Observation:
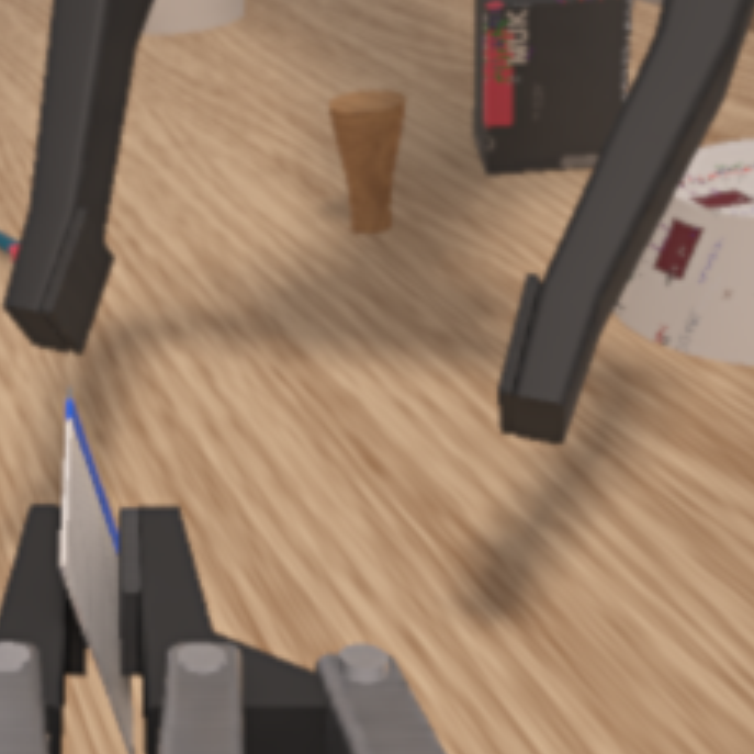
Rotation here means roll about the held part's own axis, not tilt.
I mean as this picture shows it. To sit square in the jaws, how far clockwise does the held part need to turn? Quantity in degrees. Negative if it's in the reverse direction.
17

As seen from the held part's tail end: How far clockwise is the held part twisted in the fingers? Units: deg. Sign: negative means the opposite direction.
-17
